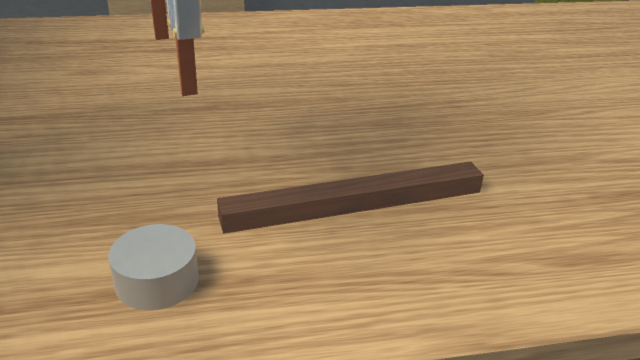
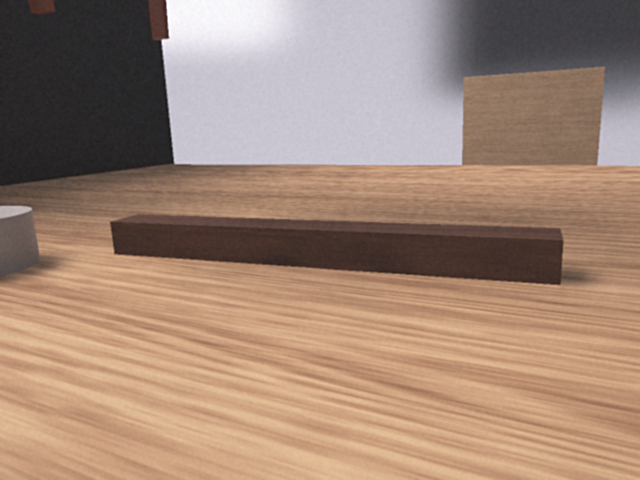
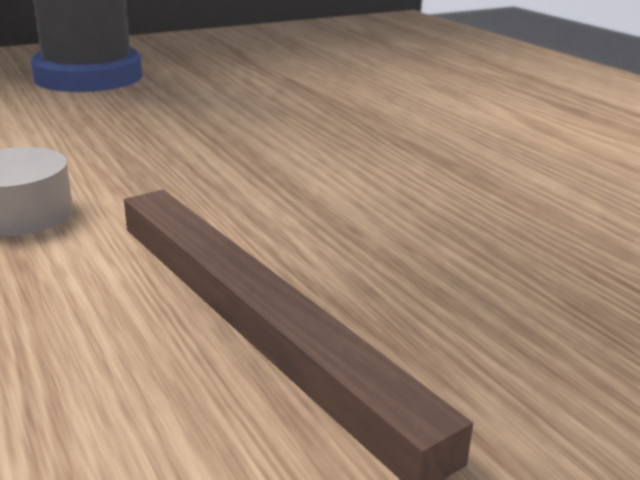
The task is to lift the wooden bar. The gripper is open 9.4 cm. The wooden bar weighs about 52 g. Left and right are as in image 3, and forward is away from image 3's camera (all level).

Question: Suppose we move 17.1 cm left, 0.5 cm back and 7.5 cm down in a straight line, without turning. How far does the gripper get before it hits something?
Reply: All the way
